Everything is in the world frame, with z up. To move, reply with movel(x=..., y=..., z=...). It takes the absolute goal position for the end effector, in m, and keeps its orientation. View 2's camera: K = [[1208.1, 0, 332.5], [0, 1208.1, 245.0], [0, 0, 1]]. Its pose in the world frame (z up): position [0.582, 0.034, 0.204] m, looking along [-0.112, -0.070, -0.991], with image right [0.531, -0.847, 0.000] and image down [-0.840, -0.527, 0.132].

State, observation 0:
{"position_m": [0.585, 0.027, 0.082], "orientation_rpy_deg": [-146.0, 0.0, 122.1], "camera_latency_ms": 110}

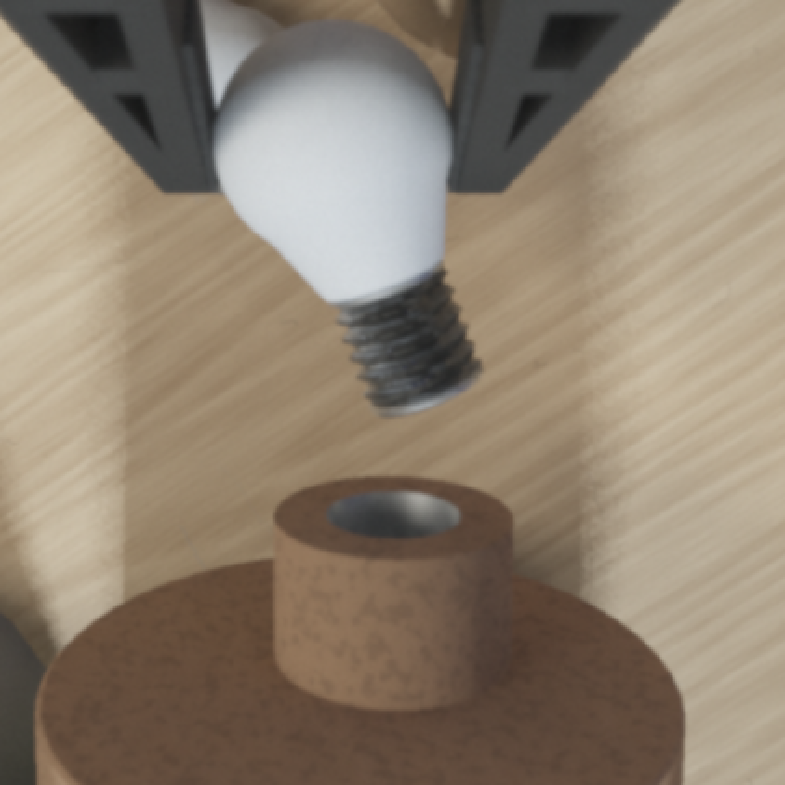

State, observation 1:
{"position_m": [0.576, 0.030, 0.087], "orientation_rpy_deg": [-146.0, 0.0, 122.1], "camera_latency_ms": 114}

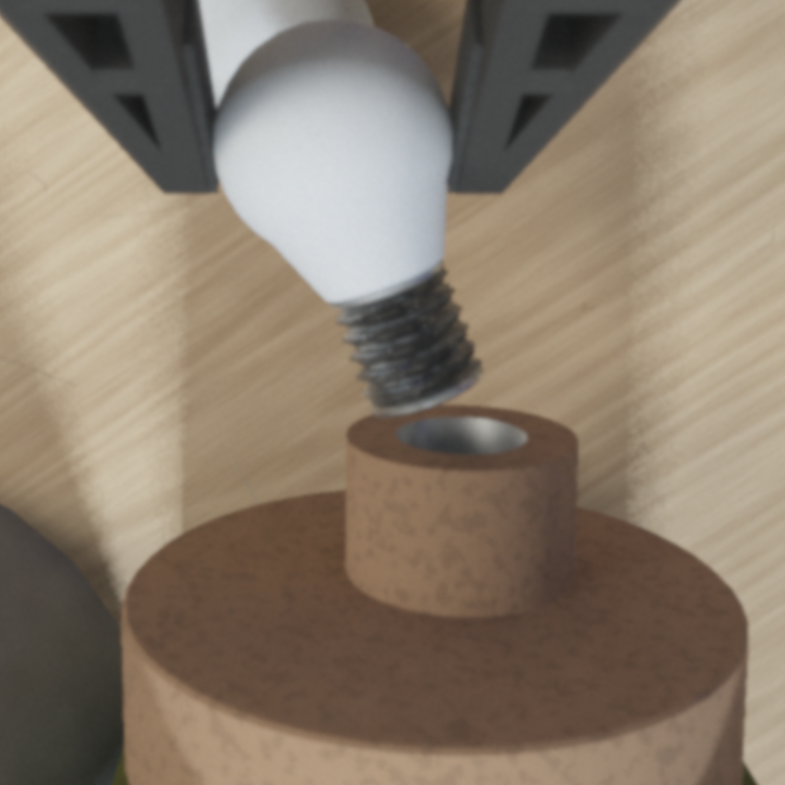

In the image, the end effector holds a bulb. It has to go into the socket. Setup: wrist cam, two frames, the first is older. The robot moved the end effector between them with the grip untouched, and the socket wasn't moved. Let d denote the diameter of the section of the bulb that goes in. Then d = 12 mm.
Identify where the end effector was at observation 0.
[0.585, 0.027, 0.082]
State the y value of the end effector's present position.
0.030 m
